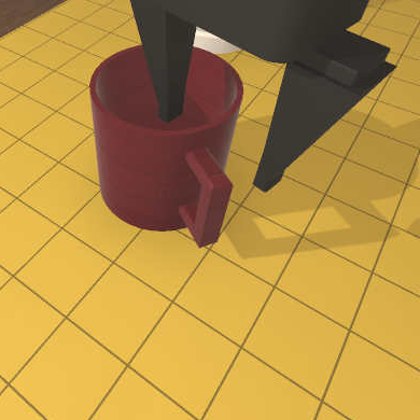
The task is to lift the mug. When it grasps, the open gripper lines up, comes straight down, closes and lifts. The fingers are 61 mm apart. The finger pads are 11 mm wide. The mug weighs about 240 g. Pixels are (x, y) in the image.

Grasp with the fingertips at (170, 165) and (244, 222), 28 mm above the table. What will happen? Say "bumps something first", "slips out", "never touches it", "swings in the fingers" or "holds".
holds
